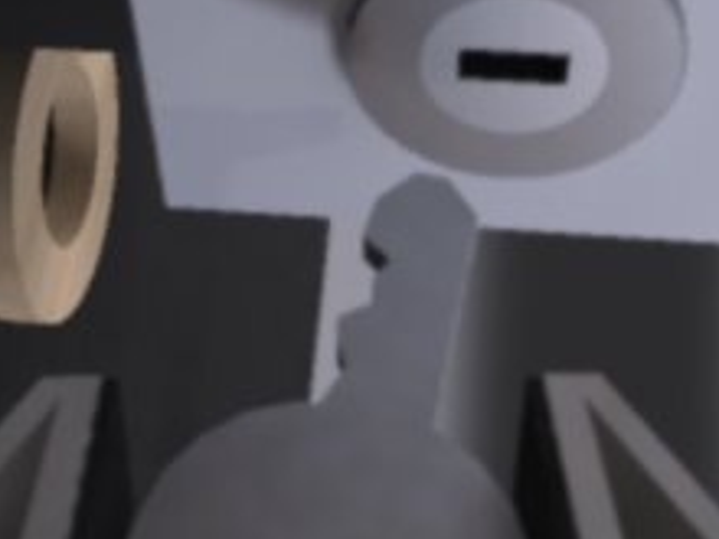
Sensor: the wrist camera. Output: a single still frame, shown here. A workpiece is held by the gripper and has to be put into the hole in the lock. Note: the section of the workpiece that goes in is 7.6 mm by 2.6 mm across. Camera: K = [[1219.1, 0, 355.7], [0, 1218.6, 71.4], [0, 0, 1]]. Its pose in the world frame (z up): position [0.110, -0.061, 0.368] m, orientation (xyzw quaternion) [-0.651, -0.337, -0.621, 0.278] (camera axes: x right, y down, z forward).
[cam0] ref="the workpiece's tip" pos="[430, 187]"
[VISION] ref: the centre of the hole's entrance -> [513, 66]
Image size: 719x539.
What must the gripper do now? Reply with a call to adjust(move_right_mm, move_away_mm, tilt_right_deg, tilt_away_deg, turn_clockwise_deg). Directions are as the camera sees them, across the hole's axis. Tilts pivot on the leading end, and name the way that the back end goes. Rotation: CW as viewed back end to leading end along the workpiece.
adjust(5.6, -5.1, 8, 0, -1)
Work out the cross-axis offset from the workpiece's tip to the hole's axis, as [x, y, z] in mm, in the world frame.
[-5.2, -0.4, 5.4]
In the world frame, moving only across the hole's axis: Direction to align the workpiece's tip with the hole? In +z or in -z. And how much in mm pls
+z, 5 mm
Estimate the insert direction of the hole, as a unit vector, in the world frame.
[-0.07, 1.00, 0.00]
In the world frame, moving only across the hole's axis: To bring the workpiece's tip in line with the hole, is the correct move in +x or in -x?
-x
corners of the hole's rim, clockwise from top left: [458, 47], [571, 53], [566, 85], [456, 78]
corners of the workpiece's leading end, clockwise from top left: [416, 171], [447, 177], [445, 202], [414, 196]
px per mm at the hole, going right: 13.9
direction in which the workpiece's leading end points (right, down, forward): [0.23, -0.67, 0.71]
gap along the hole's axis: 8 mm
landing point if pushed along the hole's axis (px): [435, 113]
